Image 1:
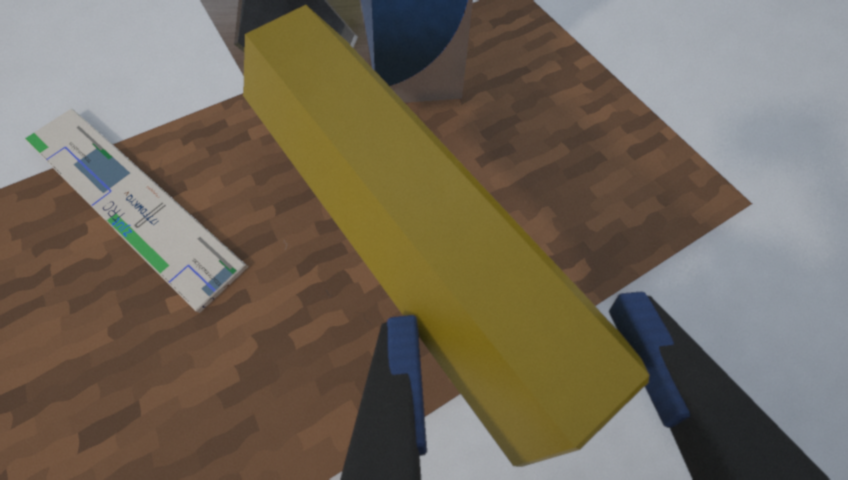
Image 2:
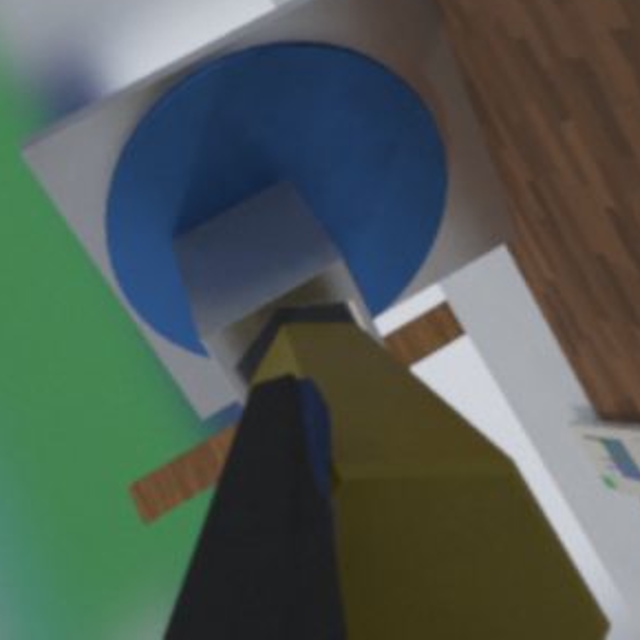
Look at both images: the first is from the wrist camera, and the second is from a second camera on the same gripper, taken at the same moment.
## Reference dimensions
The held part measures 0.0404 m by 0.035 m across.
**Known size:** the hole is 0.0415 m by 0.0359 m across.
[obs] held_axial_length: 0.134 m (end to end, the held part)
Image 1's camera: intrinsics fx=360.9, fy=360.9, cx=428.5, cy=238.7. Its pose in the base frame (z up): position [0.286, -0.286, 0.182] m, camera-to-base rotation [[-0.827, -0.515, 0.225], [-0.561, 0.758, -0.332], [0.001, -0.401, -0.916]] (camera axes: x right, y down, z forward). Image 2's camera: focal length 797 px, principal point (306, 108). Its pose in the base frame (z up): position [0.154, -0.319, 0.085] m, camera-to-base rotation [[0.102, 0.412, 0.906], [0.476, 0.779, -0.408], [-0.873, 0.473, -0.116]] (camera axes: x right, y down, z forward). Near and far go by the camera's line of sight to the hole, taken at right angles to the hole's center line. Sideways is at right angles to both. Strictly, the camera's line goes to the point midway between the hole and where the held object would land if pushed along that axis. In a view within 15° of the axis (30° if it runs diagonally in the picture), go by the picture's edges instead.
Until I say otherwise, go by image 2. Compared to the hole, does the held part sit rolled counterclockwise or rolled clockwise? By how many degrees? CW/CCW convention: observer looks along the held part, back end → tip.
Counterclockwise, 1°
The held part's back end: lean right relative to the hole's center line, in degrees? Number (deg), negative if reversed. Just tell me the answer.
0
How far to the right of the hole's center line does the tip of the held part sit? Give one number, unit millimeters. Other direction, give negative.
0
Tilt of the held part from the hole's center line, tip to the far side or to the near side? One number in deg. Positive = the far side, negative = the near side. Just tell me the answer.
32
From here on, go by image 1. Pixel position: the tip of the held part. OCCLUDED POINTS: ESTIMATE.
(294, 65)
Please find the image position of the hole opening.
(296, 40)
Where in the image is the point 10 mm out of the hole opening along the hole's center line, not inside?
(294, 60)
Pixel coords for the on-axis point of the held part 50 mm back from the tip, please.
(376, 163)
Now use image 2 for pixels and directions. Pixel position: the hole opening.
(307, 360)
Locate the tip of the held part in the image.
(320, 389)
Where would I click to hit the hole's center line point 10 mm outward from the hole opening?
(318, 383)
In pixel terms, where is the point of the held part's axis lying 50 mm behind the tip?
(341, 435)
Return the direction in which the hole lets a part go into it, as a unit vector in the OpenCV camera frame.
[-0.30, -0.34, 0.89]
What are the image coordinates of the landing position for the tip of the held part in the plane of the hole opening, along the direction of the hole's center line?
(306, 360)
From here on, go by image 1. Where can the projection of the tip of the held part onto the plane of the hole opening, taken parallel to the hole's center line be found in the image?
(296, 39)
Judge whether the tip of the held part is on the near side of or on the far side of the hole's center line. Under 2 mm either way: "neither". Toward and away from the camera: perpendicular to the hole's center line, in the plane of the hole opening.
neither
